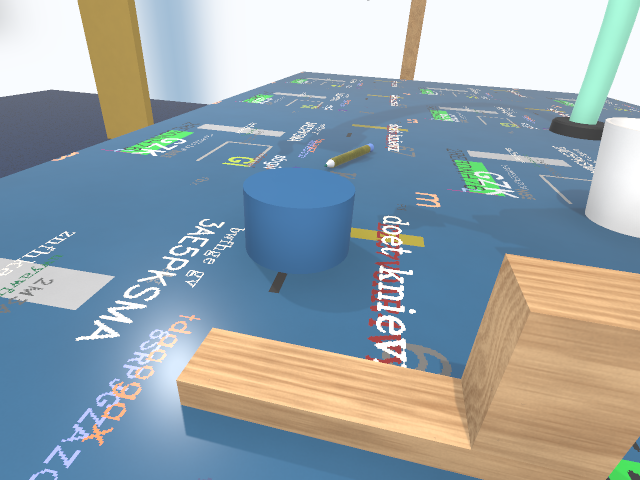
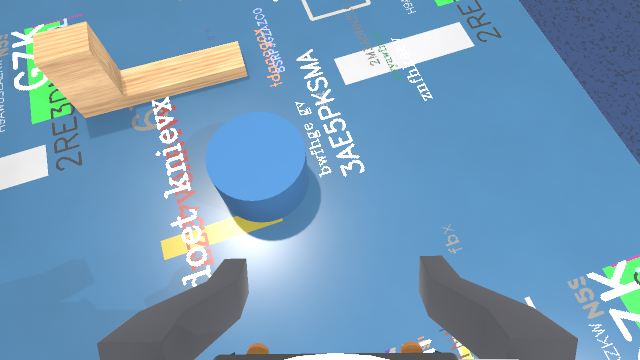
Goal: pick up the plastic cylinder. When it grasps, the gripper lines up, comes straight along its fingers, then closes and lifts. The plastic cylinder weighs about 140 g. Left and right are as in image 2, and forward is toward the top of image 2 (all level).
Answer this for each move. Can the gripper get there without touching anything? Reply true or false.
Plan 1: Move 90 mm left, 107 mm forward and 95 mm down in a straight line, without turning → true
